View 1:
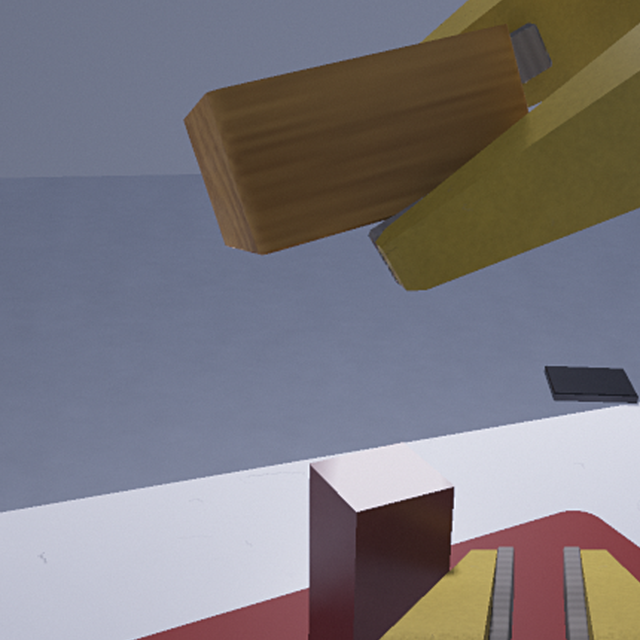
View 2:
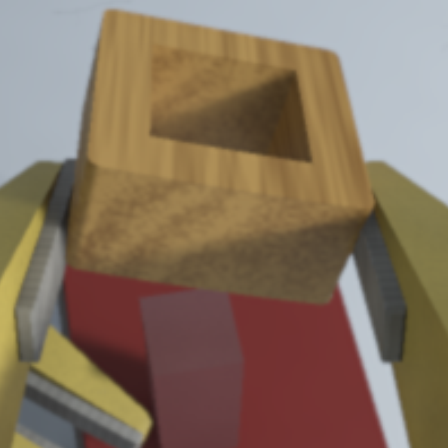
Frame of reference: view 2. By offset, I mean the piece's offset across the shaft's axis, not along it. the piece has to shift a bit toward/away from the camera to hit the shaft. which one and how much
toward, 2 mm

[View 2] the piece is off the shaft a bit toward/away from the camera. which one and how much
away, 2 mm

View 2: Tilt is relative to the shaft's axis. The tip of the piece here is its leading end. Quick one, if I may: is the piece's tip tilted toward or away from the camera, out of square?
Toward

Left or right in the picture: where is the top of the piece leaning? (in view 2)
Right

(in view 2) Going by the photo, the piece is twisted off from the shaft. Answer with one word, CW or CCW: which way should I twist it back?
CCW

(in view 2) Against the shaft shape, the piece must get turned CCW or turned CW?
CCW

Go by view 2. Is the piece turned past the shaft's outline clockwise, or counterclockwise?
clockwise

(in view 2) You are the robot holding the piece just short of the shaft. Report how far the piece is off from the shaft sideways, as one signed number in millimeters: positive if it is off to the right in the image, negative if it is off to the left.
+2 mm

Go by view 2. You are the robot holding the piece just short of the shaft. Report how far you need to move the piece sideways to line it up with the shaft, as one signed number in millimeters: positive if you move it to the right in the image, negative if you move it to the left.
-2 mm
